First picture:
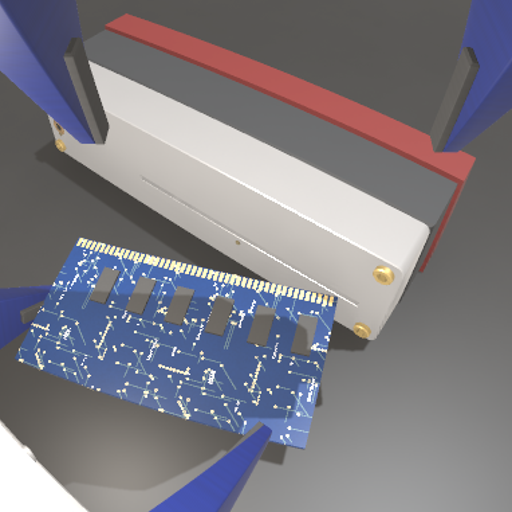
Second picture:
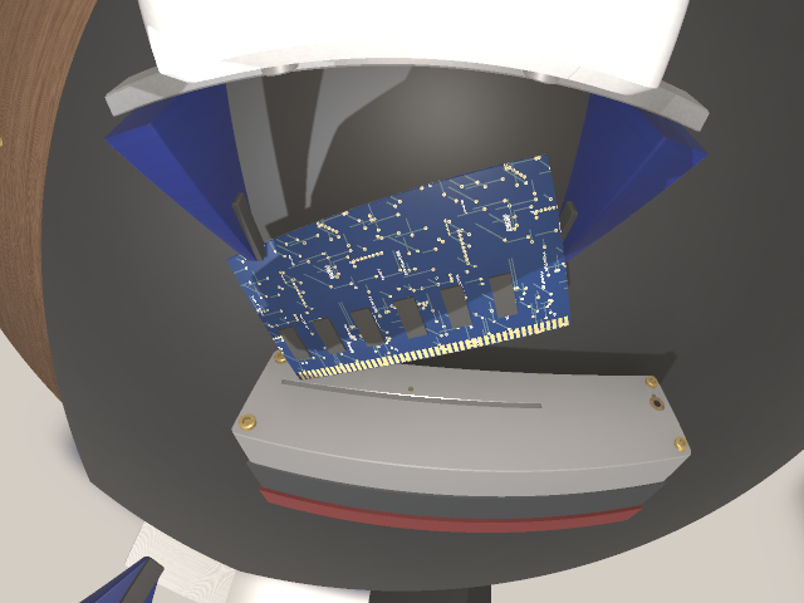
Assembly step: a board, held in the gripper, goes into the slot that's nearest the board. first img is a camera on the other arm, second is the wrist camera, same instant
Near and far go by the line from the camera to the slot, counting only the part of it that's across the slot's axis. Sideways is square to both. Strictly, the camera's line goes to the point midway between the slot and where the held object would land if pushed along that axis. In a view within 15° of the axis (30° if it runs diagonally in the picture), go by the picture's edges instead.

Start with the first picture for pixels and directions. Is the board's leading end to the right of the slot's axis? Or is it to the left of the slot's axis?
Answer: Left

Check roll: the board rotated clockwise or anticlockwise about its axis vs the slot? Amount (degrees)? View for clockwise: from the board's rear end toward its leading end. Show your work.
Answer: Across its leading end, its midline runs from (85, 239) to (330, 296)
Matched to the slot, that would run from (85, 238) to (330, 297)
So it's rolled about 1° anticlockwise
Final answer: 1 degree anticlockwise

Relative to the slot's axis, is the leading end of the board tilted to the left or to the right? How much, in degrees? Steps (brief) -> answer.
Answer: Leading end at (199, 267)
50 mm back along its center line: (148, 399)
If it were straight, that would be at (99, 371)
The difference has a component of 54.0 px to the right
At about 3.26 px/mm, that's 54.0 / 3.26 = 16.6 mm
Its rear end leans asin(16.6 / 50) = 19° that way, so its leading end points to the left
Final answer: 19 degrees left

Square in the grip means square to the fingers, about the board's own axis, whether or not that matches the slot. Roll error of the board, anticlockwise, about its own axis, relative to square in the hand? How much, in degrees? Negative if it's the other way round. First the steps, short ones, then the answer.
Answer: Across its leading end, its midline runs from (85, 239) to (330, 296)
Square in the fingers, that would run from (89, 247) to (331, 288)
So it's rolled about 6° clockwise
Final answer: -6

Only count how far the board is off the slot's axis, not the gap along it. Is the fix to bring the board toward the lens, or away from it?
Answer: Toward the lens, 4.6 mm.

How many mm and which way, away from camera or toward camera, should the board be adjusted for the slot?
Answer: 4.6 mm toward the camera.
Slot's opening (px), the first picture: (238, 235)
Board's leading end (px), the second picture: (423, 357)
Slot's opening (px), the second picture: (409, 397)
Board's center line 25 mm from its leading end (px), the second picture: (398, 293)
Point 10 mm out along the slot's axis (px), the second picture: (410, 379)
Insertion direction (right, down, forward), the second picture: [-0.02, 0.83, 0.55]
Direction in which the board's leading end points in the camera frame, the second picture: [0.33, 0.82, 0.46]
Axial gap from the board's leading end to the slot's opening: 17.4 mm
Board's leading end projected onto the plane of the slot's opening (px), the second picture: (420, 391)
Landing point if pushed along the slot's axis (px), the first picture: (230, 236)

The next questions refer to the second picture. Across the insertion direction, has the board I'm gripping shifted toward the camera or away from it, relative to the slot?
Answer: It has shifted away from the camera.

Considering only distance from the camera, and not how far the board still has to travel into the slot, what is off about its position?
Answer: It is too far from the camera
